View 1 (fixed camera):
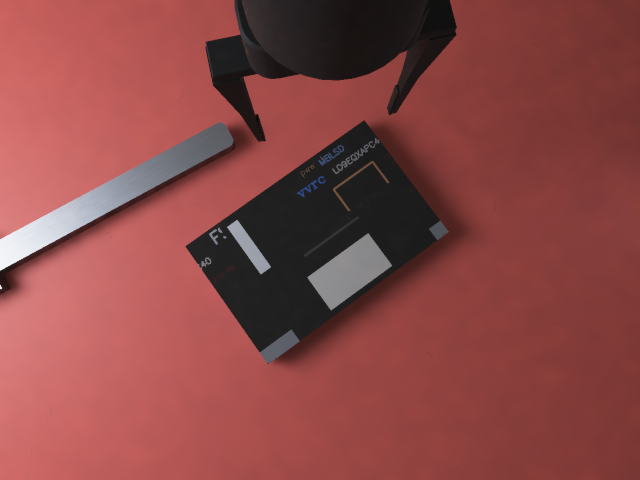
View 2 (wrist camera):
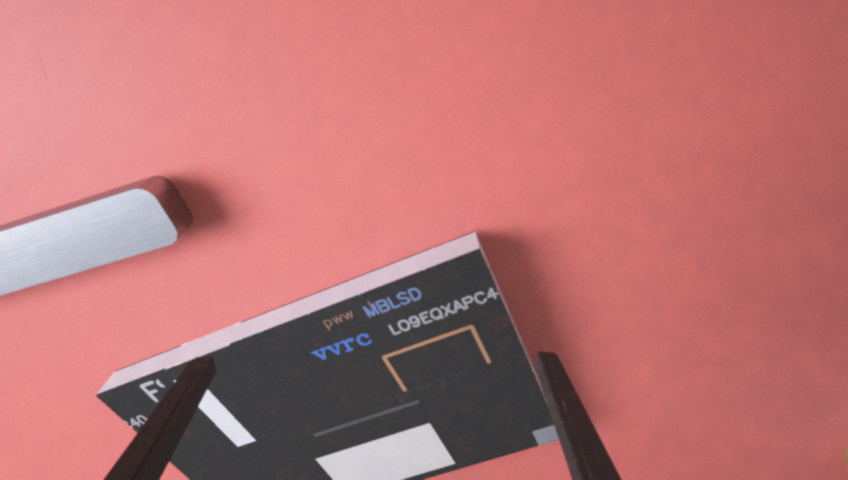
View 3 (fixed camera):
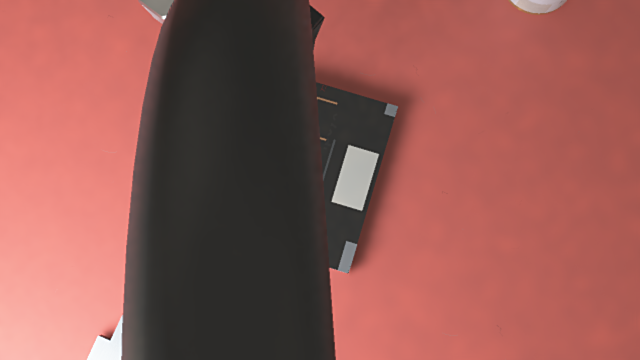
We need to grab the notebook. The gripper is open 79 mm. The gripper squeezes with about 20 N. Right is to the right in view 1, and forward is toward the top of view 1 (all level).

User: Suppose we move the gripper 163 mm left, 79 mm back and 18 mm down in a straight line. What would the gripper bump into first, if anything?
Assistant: Nothing
